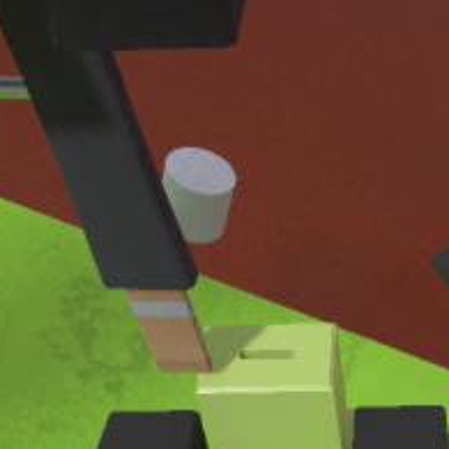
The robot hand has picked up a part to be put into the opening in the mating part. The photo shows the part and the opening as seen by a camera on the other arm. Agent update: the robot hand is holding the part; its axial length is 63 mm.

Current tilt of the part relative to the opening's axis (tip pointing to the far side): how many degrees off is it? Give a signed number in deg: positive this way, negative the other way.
5.2
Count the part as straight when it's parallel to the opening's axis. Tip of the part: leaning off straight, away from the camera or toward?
Away
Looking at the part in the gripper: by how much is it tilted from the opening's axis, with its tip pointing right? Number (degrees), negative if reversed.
1.6
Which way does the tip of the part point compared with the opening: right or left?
Right
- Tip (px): (186, 369)
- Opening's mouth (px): (267, 354)
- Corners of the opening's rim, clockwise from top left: (240, 350), (295, 349), (294, 358), (239, 359)
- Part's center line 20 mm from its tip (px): (129, 222)
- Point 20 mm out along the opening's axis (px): (231, 192)
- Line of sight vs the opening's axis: 43.6 deg
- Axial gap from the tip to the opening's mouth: 1.1 mm
